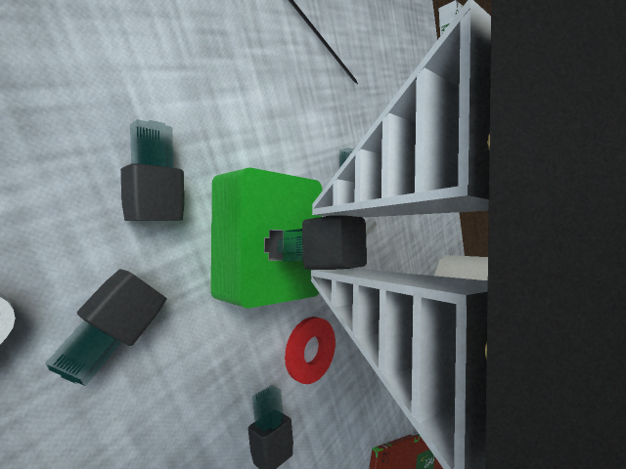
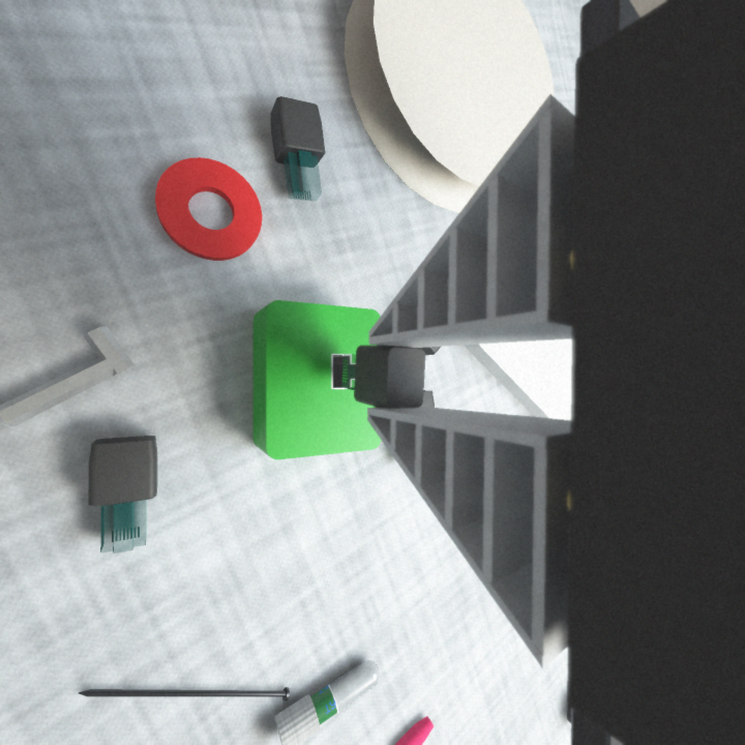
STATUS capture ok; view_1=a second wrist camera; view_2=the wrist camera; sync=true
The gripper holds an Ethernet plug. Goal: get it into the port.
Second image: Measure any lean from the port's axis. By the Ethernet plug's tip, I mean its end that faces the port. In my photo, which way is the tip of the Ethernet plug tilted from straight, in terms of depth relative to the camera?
Toward the camera

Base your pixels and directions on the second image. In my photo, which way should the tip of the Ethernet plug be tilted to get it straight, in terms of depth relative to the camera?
Away from the camera

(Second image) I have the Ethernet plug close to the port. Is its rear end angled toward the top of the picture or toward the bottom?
Bottom

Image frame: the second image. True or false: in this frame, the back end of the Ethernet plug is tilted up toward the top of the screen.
False

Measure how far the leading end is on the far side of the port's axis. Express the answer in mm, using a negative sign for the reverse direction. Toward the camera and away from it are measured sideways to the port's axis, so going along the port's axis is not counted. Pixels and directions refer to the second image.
0

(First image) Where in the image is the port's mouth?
x=276, y=245

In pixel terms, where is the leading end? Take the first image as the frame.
x=288, y=246

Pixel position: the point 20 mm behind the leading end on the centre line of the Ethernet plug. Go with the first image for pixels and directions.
x=325, y=243

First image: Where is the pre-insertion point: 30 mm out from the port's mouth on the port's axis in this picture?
x=331, y=247

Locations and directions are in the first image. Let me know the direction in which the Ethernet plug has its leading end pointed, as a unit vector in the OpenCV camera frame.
[-0.69, 0.06, 0.72]

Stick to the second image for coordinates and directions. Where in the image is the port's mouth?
x=341, y=371

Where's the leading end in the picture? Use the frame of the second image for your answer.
x=350, y=370

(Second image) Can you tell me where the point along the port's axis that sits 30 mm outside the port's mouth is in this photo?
x=383, y=370

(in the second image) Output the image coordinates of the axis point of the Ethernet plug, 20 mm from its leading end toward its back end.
x=381, y=374

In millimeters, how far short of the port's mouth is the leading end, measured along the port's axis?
8 mm

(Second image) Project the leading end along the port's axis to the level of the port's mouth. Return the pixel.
x=341, y=371

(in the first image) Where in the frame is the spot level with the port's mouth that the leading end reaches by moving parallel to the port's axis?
x=276, y=245

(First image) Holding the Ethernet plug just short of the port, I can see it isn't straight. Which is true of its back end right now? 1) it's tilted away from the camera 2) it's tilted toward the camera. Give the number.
2

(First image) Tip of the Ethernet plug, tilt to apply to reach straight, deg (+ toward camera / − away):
2°

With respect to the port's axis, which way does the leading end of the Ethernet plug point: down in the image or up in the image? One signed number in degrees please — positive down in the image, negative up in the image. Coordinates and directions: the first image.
4
